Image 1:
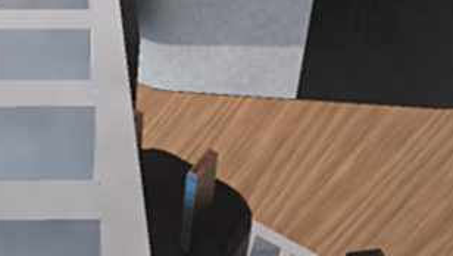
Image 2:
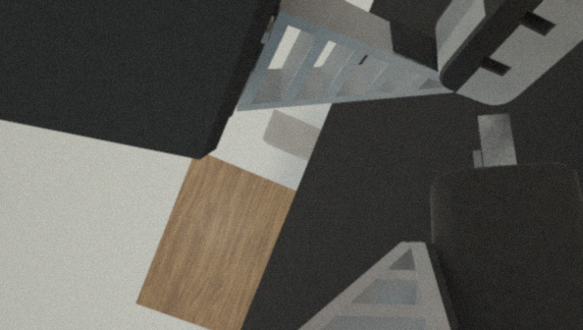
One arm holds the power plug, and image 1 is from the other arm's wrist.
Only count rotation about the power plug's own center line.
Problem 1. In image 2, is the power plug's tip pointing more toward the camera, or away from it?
away
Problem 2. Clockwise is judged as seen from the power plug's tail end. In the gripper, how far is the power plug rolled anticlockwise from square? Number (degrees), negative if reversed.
10.4
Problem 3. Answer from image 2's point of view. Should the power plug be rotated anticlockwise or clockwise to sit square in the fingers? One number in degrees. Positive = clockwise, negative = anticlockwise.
10.4
